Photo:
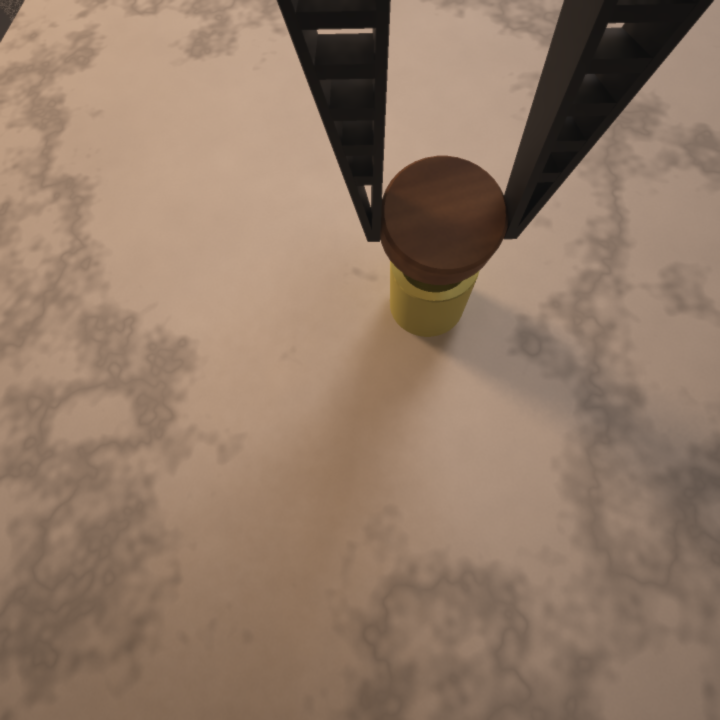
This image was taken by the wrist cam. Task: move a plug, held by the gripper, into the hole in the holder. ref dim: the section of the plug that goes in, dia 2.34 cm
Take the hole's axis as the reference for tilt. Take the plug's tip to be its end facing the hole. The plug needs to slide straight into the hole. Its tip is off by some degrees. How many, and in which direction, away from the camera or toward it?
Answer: 9 degrees, away from the camera.
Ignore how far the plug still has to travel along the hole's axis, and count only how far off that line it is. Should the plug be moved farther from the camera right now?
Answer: Yes
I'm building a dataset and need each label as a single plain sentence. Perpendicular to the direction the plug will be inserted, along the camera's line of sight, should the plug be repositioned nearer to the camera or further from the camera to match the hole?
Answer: It should be repositioned further from the camera.
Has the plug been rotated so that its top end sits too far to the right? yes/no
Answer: yes
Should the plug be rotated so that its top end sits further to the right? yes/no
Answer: no
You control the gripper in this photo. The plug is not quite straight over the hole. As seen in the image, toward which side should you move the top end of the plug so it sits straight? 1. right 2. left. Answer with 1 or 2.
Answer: 2
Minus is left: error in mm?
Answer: -3 mm
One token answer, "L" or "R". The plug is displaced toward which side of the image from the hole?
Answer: L
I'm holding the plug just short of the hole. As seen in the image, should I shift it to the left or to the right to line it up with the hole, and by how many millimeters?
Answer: To the right, 3 mm
